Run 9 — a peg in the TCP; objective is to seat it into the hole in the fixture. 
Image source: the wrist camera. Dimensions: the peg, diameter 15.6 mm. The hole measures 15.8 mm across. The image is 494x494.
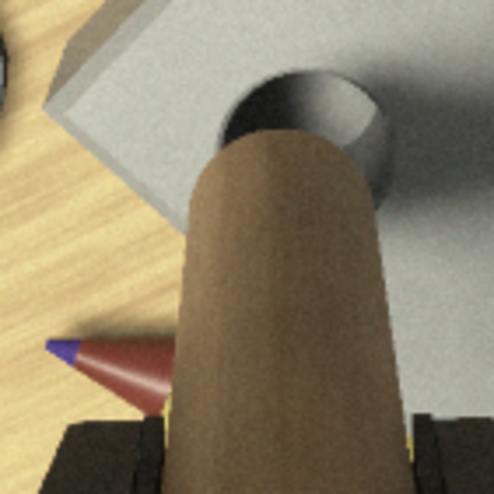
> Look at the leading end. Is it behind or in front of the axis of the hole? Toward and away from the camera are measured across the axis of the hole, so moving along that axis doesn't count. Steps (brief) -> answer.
Leading end at (281, 211), hole at (306, 155)
Gap along the axis ≈ 17.6 mm
Pushed straight in, it lands at (281, 149)
Its miss has a component of 6.6 px toward the viewer
Scale that way ≈ 10.37 px/mm
Offset = 6.6 / 10.37 = 0.6 mm
Answer: In front

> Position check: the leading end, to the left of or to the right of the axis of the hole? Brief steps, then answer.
Leading end at (281, 211), hole at (306, 155)
Gap along the axis ≈ 17.6 mm
Pushed straight in, it lands at (281, 149)
Its miss has a component of 25.1 px to the left
Scale that way ≈ 10.84 px/mm
Offset = 25.1 / 10.84 = 2.3 mm
Answer: Left

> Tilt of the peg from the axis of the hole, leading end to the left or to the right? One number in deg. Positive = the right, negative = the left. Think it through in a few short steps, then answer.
Leading end at (281, 211)
50 mm back along its center line: (287, 487)
If it were straight, that would be at (281, 474)
The difference has a component of 6.1 px to the right
At about 16.09 px/mm, that's 6.1 / 16.09 = 0.4 mm
Its back end leans asin(0.4 / 50) = 0° that way
Answer: 0

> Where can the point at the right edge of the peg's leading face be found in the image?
(356, 210)

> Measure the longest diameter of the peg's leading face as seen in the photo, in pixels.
150

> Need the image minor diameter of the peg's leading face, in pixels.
141

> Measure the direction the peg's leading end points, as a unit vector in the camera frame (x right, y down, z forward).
[-0.01, -0.25, 0.97]

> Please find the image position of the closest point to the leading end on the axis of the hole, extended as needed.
(308, 218)
